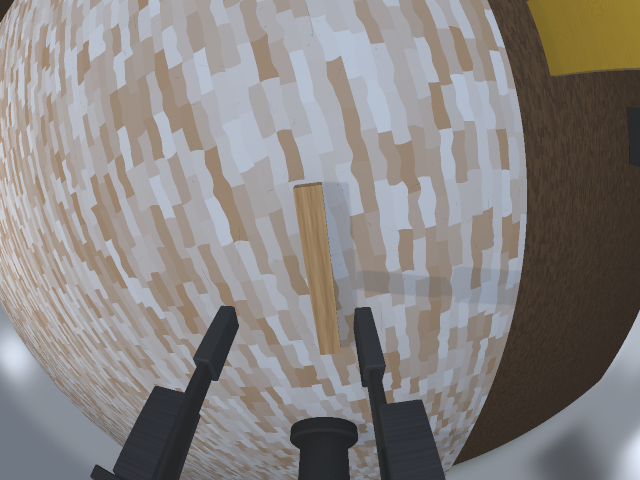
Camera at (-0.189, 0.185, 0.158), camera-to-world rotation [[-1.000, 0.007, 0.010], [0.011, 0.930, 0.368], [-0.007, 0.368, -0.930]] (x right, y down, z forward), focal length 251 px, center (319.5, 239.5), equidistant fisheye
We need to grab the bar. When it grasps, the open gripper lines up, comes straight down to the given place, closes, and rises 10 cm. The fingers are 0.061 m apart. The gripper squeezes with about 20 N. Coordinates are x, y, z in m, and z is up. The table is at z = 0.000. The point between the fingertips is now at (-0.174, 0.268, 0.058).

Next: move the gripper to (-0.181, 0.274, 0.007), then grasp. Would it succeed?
Yes.
